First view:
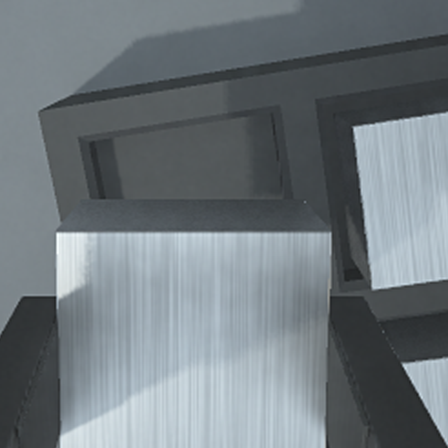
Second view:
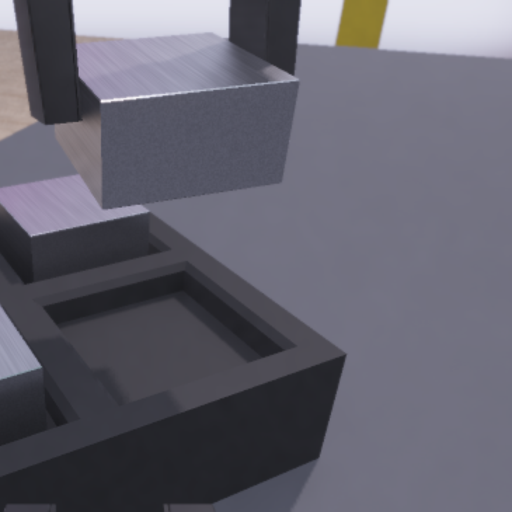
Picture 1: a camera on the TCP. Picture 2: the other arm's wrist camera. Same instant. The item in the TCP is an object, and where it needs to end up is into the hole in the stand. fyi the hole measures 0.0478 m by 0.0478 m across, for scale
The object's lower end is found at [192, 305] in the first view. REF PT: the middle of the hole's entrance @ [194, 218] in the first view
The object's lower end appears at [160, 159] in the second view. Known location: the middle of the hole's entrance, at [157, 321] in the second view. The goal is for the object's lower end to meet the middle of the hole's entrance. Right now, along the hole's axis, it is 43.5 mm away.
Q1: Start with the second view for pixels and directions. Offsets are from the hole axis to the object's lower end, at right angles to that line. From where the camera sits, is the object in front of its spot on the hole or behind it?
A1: behind
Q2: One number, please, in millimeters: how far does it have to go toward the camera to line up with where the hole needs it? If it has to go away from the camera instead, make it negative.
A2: +1.9 mm
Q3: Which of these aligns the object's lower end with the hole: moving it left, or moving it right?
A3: right
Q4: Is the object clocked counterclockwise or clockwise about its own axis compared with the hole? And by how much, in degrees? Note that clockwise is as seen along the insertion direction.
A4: clockwise, 9.4°
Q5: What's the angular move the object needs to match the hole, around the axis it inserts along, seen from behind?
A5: 9.4 degrees counterclockwise
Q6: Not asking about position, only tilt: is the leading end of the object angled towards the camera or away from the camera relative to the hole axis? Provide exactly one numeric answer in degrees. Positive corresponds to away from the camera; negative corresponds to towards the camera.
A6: 4.3
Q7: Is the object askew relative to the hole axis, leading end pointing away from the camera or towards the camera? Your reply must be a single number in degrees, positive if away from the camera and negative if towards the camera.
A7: 4.3
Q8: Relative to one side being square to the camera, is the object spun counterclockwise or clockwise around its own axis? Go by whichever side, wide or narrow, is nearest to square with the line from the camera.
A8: counterclockwise
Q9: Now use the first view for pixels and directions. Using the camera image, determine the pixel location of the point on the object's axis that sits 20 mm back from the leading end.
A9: [193, 358]
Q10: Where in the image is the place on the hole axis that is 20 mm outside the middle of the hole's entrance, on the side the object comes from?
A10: [192, 247]
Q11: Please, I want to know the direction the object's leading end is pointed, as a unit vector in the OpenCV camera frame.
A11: [-0.01, -0.10, 0.99]
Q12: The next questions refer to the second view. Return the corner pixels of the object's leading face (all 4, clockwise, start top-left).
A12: [55, 138], [204, 120], [281, 183], [102, 210]
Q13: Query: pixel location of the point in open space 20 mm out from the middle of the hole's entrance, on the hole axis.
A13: [160, 254]
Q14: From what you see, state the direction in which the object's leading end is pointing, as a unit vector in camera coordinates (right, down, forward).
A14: [0.01, 0.79, 0.62]
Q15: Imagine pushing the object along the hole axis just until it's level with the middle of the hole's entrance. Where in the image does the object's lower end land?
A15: [152, 317]
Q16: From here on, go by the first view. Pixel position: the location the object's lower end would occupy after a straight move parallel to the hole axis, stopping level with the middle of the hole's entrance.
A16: [196, 227]
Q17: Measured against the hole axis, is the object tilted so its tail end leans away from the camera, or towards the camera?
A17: towards
